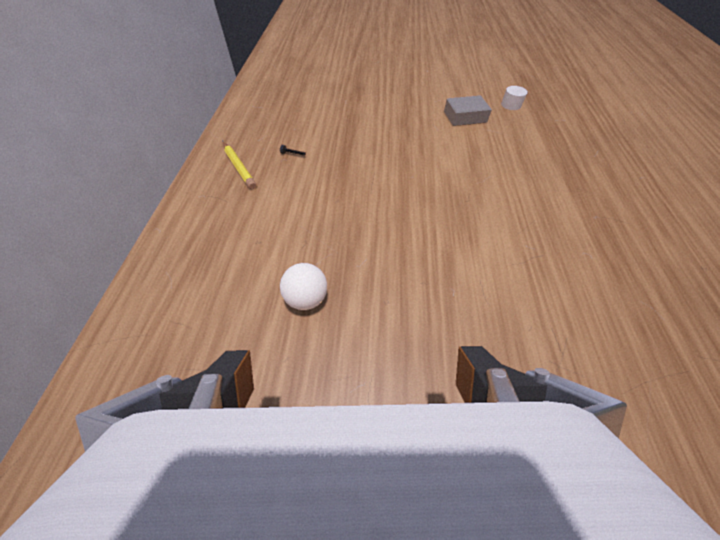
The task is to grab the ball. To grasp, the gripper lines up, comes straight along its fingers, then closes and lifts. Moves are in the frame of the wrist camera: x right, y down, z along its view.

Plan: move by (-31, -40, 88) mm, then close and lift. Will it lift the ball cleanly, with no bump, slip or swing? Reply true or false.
true

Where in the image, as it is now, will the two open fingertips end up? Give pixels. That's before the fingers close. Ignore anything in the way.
(251, 272) and (375, 271)

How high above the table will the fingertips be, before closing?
27 mm

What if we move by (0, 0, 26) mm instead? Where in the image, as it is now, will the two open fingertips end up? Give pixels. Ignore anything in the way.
(270, 353) and (440, 350)

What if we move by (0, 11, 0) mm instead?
(252, 396) and (456, 391)

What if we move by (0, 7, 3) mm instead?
(254, 384) and (454, 380)

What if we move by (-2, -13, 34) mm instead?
(270, 324) and (433, 321)
